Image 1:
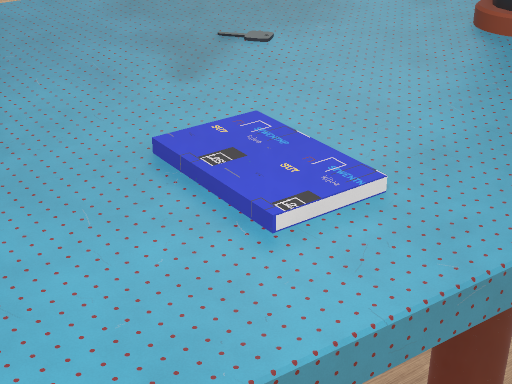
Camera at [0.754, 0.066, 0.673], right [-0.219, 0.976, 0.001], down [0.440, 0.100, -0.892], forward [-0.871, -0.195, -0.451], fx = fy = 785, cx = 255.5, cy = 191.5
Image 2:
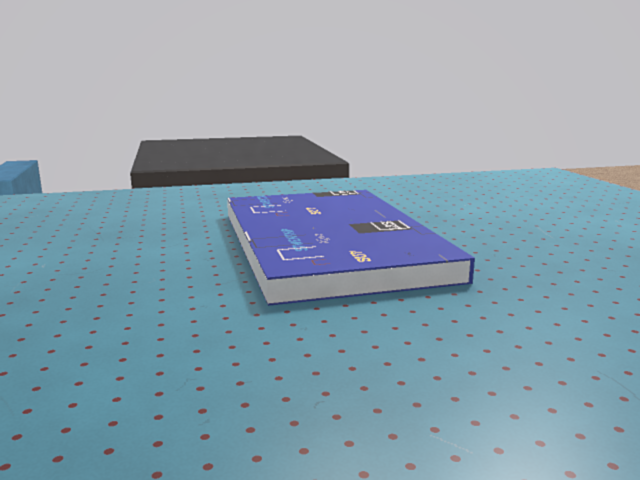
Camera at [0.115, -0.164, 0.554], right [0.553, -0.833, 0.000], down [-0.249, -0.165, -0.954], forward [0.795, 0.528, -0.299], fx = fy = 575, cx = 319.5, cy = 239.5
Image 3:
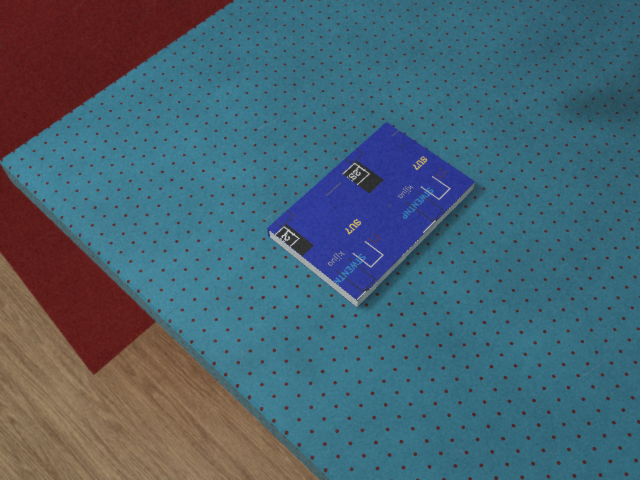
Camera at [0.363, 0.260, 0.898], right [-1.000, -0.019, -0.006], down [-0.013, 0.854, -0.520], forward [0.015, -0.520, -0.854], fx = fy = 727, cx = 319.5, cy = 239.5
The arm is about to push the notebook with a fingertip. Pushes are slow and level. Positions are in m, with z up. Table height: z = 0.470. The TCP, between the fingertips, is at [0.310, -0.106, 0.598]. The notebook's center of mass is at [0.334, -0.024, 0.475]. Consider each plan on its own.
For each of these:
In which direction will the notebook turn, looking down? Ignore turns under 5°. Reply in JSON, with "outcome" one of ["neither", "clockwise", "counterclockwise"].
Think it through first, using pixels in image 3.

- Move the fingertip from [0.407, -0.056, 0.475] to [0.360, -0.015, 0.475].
Center of mass: [372, 208]
Path: [271, 170] to [335, 218]
Looking along the push, its line passes 0.023 m right of the center of mass.
Pushing on the right turns it counterclockwise.
Answer: {"outcome": "counterclockwise"}

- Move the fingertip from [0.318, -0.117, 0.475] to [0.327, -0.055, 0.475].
Center of mass: [372, 208]
Path: [391, 107] to [381, 173]
Looking along the push, its line passes 0.003 m left of the center of mass.
That leaves almost no lever to turn it.
Answer: {"outcome": "neither"}
